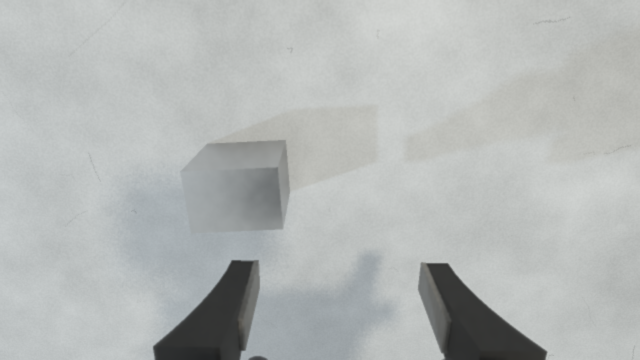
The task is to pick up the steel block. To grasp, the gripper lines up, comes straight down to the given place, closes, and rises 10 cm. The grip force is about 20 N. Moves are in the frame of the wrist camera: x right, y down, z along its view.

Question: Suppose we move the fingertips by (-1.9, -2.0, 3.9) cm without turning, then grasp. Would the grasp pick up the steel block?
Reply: No

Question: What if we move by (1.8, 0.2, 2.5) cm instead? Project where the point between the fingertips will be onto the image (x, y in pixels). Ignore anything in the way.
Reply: (386, 262)

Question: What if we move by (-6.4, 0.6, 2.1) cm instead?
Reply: (150, 277)

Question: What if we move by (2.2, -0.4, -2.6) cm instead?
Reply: (438, 284)

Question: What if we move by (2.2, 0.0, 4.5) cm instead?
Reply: (387, 249)
